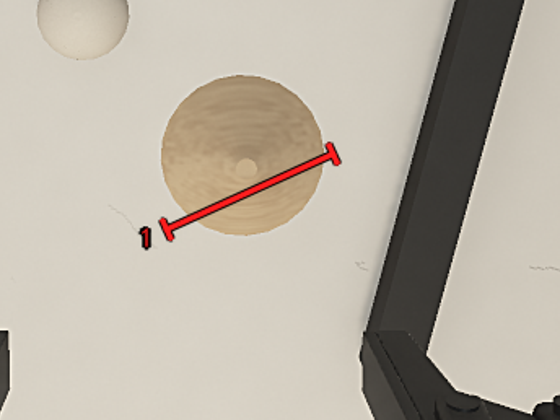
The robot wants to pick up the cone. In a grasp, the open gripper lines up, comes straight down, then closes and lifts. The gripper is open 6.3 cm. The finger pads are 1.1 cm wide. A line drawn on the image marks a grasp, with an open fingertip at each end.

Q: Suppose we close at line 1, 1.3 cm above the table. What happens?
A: It slips out of the fingers as they lift.
